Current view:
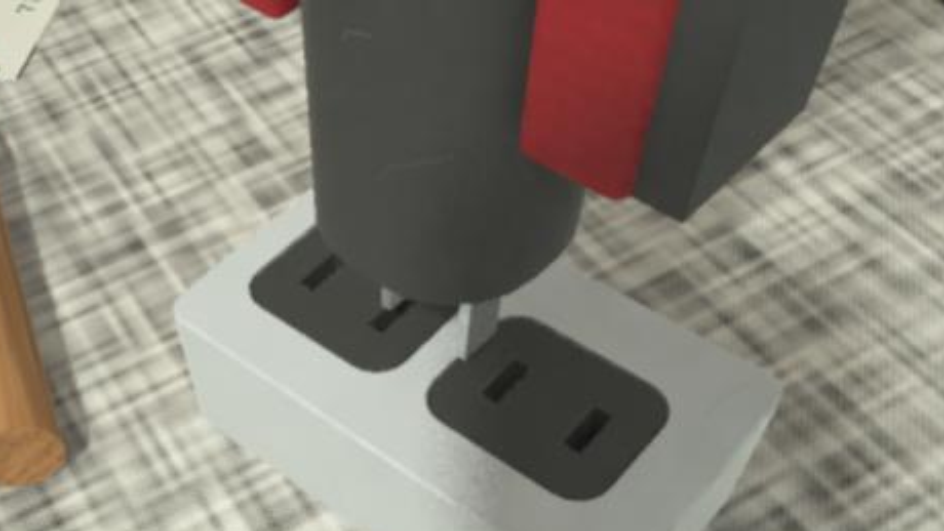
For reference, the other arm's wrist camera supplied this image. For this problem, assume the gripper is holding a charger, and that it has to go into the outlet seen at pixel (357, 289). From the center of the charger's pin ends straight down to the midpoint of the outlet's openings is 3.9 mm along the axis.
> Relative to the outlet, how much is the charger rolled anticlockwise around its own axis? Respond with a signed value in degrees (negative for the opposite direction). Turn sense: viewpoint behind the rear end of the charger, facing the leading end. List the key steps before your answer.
Across its leading end, its midline runs from (397,293) to (480,347)
Matched to the outlet, that would run from (395,294) to (481,346)
So it's rolled about 2° clockwise
Final answer: -2
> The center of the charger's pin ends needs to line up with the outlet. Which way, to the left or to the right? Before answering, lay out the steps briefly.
Leading end at (437,320), outlet at (357,289)
Gap along the axis ≈ 3.9 mm
Pushed straight in, it lands at (436,340)
Its miss has a component of 79.4 px to the right
Scale that way ≈ 7.32 px/mm
Offset = 79.4 / 7.32 = 10.8 mm
Final answer: Left
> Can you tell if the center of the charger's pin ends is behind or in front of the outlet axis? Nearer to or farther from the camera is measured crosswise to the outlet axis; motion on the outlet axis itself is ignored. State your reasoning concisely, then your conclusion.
Leading end at (437,320), outlet at (357,289)
Gap along the axis ≈ 3.9 mm
Pushed straight in, it lands at (436,340)
Its miss has a component of 52.1 px toward the viewer
Scale that way ≈ 5.46 px/mm
Offset = 52.1 / 5.46 = 9.5 mm
Final answer: In front
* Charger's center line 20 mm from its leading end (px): (447,197)
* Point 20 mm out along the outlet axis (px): (351,170)
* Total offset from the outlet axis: 14.5 mm
